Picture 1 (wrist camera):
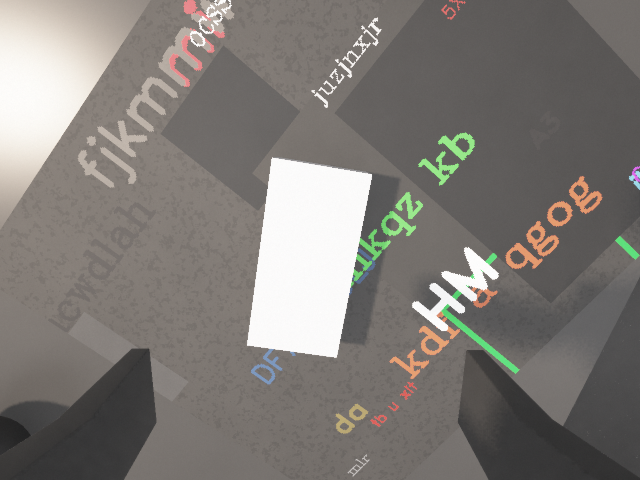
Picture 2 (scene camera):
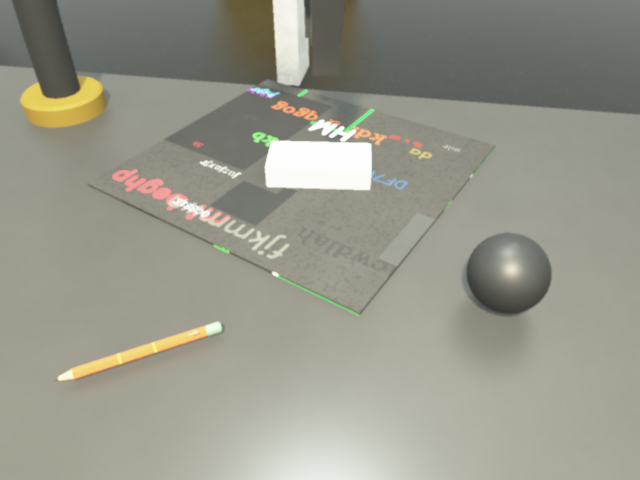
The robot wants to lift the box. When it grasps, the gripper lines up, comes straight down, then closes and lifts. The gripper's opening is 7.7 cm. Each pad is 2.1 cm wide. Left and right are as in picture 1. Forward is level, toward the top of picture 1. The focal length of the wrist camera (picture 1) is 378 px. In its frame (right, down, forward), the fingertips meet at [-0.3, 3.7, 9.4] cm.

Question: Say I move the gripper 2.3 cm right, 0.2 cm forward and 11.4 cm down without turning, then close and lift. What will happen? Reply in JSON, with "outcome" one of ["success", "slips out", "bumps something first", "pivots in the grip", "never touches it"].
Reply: {"outcome": "bumps something first"}
